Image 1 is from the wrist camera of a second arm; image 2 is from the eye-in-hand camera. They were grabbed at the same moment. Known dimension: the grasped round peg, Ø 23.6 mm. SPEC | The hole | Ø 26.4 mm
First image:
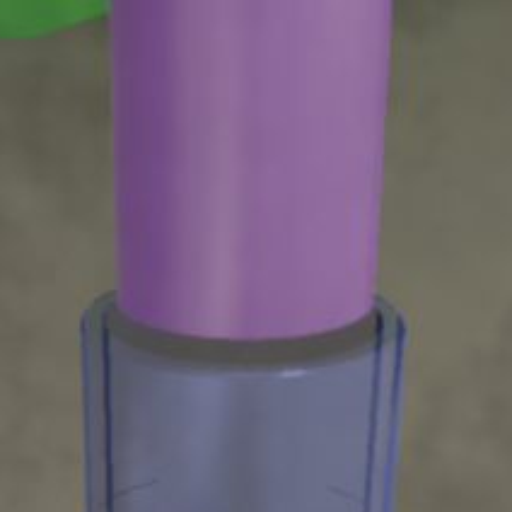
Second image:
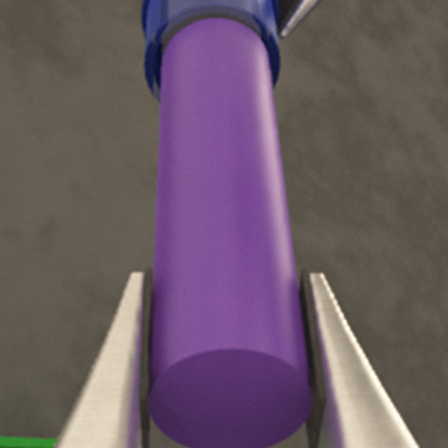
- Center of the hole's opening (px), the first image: (242,316)
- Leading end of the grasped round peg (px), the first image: (244,297)
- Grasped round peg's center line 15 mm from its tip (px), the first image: (247,130)
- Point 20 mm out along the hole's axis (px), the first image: (247,95)
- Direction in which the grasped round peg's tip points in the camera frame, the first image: [0.01, 0.88, 0.47]
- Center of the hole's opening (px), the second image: (212,67)
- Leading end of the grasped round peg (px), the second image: (215,67)
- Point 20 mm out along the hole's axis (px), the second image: (213,115)
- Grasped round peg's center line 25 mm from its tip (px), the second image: (218,131)
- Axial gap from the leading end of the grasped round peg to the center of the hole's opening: 2.2 mm
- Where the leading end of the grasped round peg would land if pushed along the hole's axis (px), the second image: (215,62)
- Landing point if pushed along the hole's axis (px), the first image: (243,321)
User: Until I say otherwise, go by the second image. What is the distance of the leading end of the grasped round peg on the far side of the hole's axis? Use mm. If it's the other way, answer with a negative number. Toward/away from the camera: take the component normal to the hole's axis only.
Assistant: -1.1
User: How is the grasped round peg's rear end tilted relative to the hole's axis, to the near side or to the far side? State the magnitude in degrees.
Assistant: 1° to the far side
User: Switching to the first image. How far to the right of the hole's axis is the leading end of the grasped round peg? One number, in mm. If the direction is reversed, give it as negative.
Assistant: 0.1
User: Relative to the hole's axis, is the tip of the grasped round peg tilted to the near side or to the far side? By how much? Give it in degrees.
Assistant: 1° to the near side
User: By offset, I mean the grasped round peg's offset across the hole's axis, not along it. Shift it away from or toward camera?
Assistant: Away
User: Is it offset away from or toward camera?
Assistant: Toward
